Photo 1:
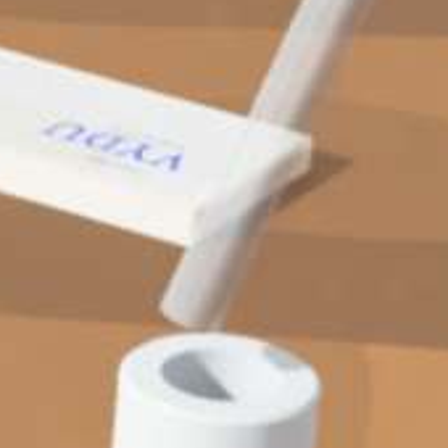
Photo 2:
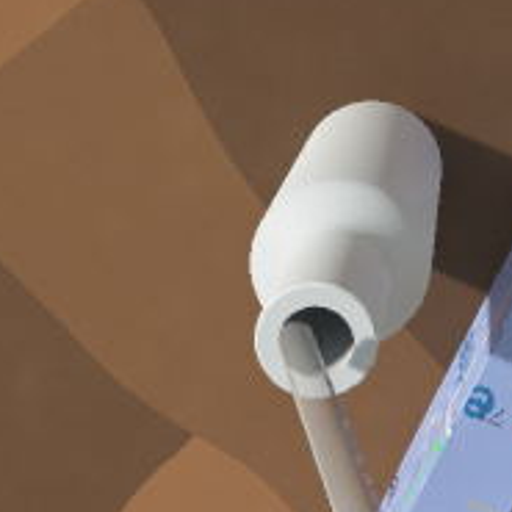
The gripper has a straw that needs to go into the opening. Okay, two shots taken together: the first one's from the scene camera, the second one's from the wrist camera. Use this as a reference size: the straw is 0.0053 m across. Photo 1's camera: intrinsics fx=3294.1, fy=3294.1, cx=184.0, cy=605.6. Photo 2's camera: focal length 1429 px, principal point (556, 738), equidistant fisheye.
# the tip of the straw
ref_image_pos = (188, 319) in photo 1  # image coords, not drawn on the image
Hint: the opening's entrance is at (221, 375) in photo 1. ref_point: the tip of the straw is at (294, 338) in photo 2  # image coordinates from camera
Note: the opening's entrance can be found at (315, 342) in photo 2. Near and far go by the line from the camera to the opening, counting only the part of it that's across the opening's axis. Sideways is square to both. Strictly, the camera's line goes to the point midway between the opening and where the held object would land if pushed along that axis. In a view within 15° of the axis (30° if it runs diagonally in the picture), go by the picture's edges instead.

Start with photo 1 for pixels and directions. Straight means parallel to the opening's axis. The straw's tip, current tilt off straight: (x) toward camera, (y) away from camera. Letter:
x

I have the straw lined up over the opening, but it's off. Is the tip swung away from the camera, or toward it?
Toward the camera.

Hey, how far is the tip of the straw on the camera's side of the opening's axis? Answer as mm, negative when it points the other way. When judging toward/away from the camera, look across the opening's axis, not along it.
0.7

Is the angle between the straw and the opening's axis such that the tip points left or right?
Left

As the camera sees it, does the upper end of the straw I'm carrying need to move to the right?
No
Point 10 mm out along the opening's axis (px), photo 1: (232, 271)
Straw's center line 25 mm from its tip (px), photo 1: (308, 63)
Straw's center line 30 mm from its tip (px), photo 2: (337, 458)
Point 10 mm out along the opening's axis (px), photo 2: (308, 366)
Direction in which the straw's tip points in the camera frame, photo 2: [-0.32, -0.71, 0.63]
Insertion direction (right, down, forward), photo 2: [-0.05, -0.57, 0.82]
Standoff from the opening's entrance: 5.4 mm
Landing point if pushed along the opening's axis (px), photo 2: (298, 326)
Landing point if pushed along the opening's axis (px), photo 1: (182, 374)
